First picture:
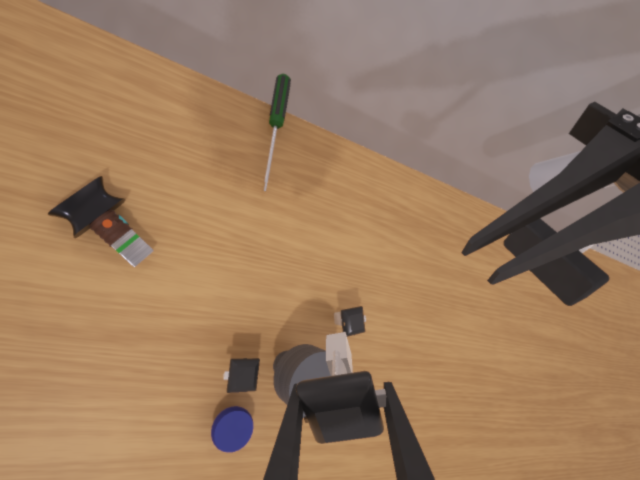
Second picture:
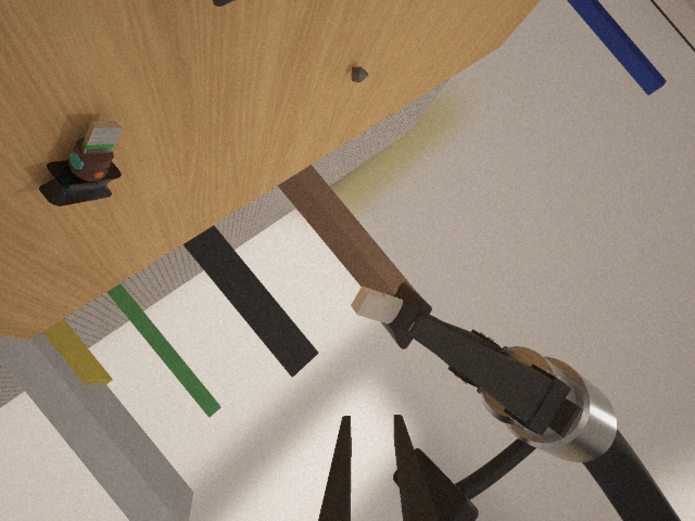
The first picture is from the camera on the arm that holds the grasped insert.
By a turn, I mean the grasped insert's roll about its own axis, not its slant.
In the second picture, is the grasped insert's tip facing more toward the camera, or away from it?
Toward
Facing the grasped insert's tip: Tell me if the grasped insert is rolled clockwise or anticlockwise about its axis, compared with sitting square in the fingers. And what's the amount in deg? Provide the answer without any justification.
Clockwise, 11°
